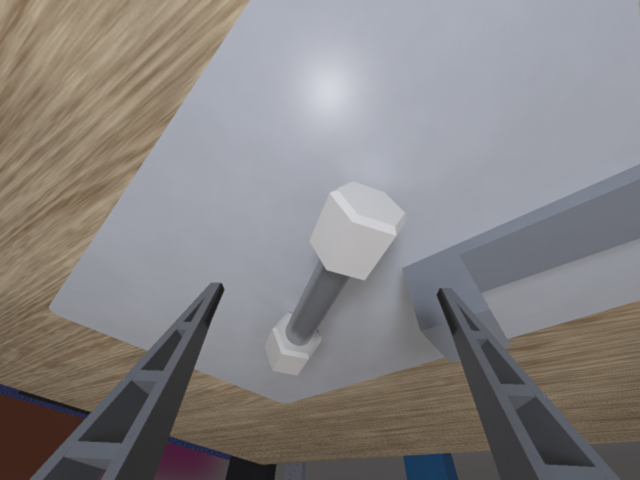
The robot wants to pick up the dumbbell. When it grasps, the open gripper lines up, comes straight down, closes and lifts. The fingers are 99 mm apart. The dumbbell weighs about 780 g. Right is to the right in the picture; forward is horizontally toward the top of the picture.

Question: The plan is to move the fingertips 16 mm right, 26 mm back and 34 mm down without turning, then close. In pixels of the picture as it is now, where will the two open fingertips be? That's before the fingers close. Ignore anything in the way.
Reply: (275, 272) and (432, 276)

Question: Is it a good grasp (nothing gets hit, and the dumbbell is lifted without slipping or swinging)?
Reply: No.

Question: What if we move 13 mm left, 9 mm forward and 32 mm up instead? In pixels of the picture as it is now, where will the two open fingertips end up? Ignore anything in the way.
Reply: (149, 340) and (437, 349)

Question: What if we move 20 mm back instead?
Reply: (233, 310) and (425, 316)
